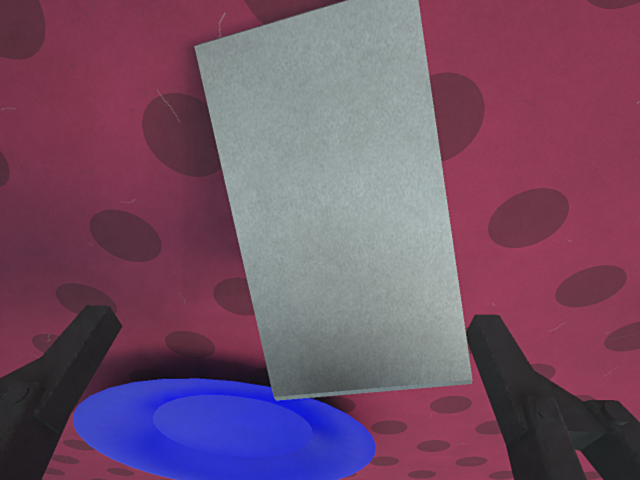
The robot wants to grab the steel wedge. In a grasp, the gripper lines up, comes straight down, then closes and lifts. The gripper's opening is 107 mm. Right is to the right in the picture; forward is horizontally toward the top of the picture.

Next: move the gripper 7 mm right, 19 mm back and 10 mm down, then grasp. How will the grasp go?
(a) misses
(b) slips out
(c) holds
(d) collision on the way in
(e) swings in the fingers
a
